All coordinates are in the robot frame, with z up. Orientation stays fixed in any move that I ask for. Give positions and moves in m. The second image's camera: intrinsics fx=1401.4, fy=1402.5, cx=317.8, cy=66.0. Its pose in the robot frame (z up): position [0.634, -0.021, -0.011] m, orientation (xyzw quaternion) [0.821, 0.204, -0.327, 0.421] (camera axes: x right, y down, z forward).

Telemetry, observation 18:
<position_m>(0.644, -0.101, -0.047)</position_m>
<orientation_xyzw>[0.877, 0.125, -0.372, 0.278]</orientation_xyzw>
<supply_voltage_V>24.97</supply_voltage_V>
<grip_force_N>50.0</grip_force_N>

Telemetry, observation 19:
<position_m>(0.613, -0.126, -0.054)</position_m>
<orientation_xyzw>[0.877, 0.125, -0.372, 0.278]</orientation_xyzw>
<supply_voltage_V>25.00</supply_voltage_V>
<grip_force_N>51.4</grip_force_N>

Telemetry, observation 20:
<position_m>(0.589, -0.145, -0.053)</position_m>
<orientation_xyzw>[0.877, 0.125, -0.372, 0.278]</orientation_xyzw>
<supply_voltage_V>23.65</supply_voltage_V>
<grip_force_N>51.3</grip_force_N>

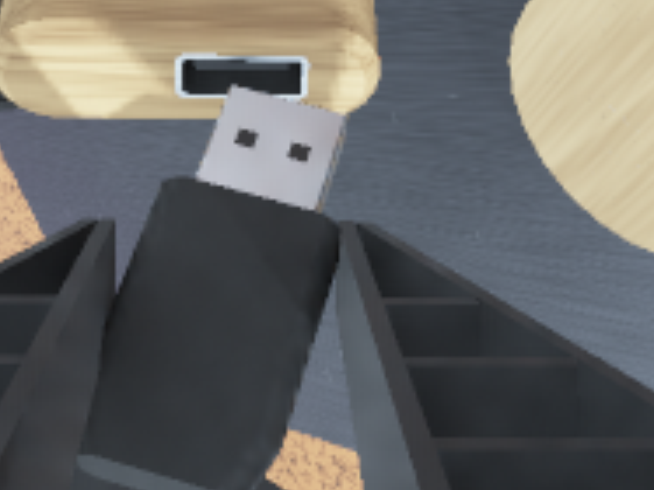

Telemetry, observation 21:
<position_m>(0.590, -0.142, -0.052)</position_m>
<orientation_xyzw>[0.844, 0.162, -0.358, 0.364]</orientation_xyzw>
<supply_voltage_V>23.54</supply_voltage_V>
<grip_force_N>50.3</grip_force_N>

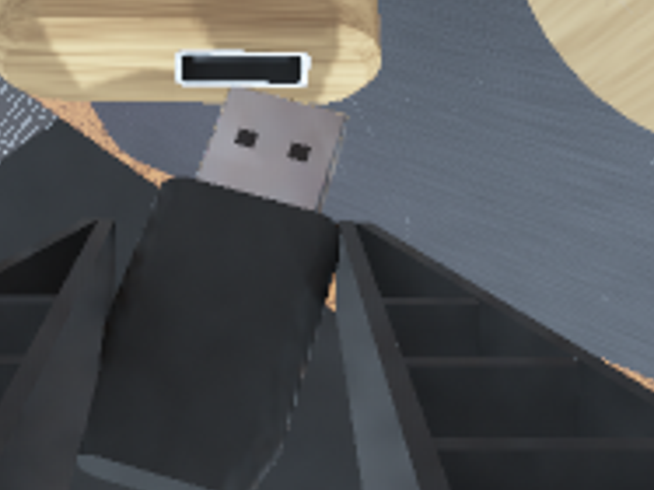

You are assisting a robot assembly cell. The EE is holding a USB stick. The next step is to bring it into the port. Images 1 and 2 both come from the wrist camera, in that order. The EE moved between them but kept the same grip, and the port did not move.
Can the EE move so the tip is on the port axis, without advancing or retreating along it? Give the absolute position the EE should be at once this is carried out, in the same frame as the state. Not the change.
(0.587, -0.143, -0.049)
